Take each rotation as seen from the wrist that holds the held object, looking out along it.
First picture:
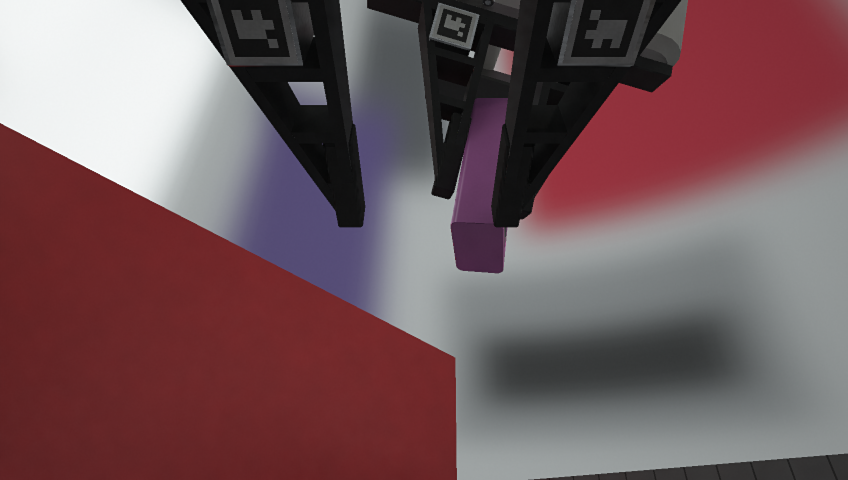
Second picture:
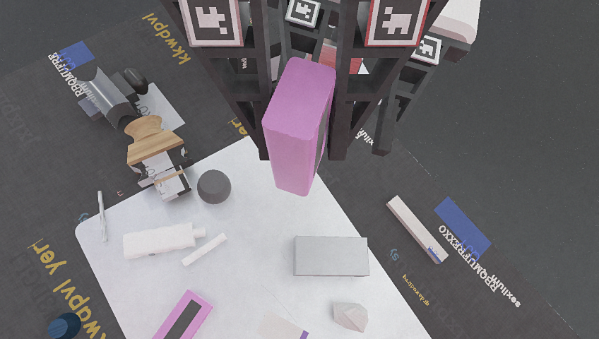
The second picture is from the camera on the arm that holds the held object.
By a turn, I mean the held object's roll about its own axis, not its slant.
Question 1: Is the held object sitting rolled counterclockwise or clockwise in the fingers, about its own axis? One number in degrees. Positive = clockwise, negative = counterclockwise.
+19
